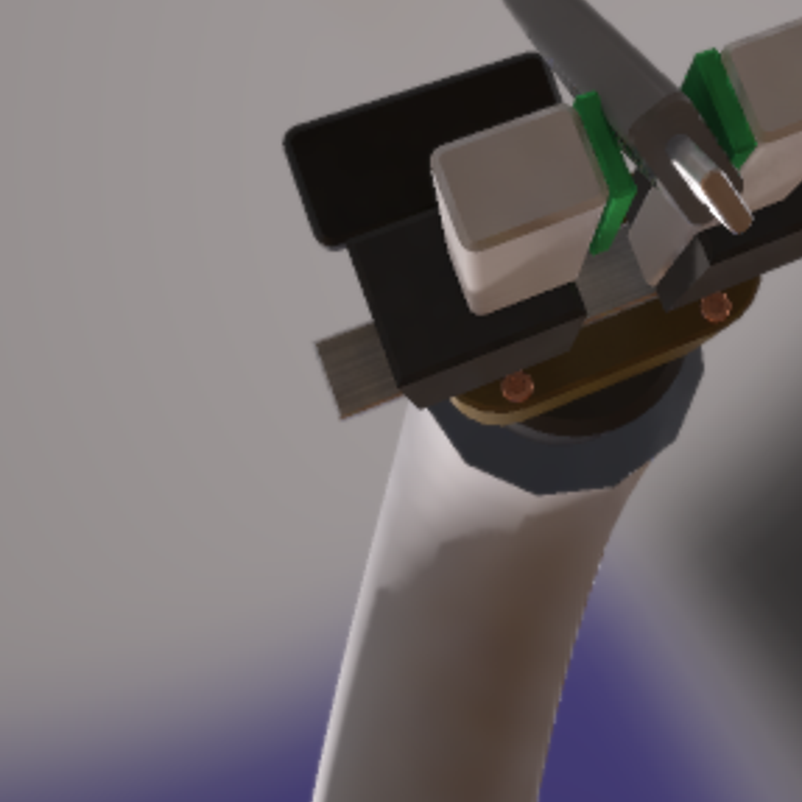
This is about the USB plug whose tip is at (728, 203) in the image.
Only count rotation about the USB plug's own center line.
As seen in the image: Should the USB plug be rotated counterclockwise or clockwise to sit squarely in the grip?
clockwise
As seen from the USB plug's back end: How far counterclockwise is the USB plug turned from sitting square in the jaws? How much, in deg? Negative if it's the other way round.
-19
